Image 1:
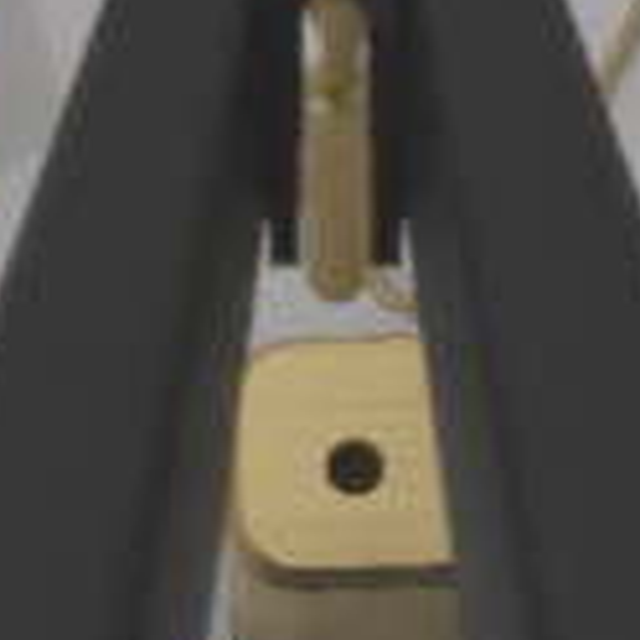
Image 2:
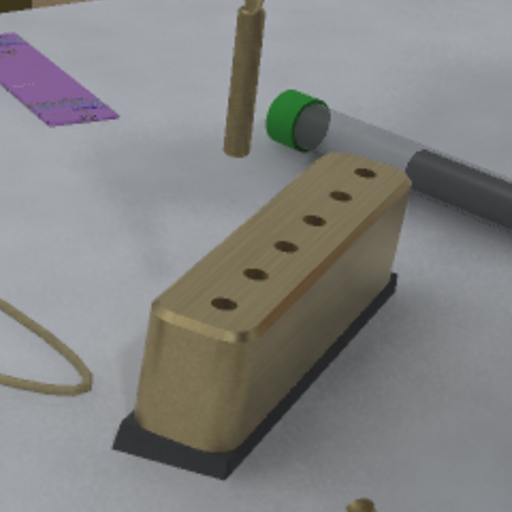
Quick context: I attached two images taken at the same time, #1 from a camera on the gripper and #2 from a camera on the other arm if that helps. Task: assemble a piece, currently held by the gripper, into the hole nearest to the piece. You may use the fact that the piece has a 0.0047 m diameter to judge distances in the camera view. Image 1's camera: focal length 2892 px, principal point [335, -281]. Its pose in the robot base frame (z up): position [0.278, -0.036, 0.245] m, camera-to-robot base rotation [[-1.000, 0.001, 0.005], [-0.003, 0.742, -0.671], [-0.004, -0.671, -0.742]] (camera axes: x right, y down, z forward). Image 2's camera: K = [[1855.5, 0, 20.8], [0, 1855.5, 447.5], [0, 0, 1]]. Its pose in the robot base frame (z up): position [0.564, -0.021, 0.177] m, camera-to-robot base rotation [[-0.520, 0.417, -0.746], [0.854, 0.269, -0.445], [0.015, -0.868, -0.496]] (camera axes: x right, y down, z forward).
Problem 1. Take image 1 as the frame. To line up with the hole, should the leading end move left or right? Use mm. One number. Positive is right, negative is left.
1.5

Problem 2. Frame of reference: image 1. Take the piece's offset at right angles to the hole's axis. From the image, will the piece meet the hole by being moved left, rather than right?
No

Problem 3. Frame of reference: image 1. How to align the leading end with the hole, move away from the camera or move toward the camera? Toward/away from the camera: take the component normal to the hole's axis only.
Toward

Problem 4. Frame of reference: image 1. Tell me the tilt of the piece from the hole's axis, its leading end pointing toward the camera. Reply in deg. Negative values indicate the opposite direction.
4

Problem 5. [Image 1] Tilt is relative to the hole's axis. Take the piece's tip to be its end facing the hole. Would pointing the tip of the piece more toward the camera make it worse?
Yes
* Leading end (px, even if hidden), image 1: [336, 278]
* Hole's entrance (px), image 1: [355, 467]
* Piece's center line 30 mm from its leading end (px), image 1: [335, 47]
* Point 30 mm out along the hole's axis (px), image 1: [357, 307]
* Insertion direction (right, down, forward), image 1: [0.00, 0.59, 0.81]
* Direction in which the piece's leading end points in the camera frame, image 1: [0.00, 0.65, 0.76]
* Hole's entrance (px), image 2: [224, 304]
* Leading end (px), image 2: [236, 153]
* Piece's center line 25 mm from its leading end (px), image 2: [251, 14]
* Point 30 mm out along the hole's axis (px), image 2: [251, 154]
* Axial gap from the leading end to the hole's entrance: 29.9 mm
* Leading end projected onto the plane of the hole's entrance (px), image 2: [209, 303]
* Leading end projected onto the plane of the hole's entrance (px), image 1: [336, 440]
